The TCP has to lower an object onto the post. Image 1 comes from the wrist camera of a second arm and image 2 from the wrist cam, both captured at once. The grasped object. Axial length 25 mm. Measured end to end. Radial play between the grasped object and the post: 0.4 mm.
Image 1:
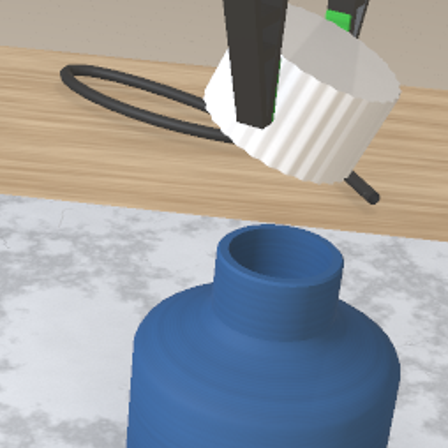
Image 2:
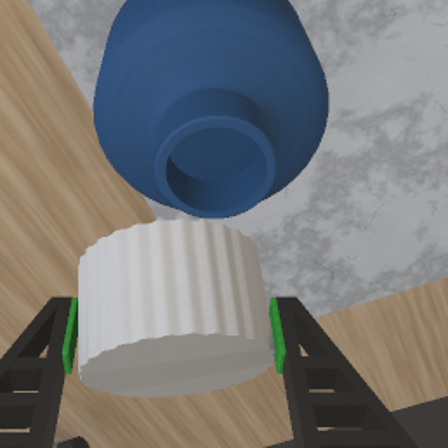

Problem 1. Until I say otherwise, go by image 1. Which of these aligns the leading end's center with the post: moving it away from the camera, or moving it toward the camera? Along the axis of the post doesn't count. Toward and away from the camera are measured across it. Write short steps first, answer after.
Image 1: leading end at (278, 130), post at (281, 252)
Image 2: leading end at (169, 265), post at (216, 171)
Let g be the gap along the axis, d the offset away from image 1's camera, and s the offset to the right in image 1
s ≈ -4.8 mm
In image 1 it looks 30.2 mm out along the axis: 0.88 g + 0.47 d = 30.2
In image 2 it looks -13.1 mm across the axis (right is positive): 0.97 d + 0.25 s = -13.1
Solving: g = 40.9 mm, d = -12.3 mm
So: Away

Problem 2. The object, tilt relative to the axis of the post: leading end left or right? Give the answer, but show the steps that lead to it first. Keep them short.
Leading end at (278, 130)
20 mm back along its center line: (317, 66)
If it were straight, that would be at (287, 55)
The difference has a component of 30.5 px right
At about 4.1 px/mm, that's 30.5 / 4.1 = 7.4 mm
Its back end leans asin(7.4 / 20) = 22° that way, so its leading end points left
So: Left

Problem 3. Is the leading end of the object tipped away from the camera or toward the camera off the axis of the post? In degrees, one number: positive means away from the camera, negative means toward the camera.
3

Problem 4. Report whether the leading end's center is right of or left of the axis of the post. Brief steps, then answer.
Leading end at (278, 130), post at (281, 252)
Gap along the axis ≈ 40.6 mm
Pushed straight on, it lands at (260, 271)
Its miss has a component of 17.6 px left
Scale that way ≈ 3.68 px/mm
Offset = 17.6 / 3.68 = 4.8 mm
So: Left
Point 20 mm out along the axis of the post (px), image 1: (289, 187)
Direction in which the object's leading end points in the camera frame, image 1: [-0.47, 0.75, 0.46]
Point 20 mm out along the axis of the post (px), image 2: (220, 213)
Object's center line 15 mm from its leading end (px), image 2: (174, 326)
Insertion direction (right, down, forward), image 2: [-0.02, -0.60, 0.80]
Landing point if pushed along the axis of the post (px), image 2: (170, 171)
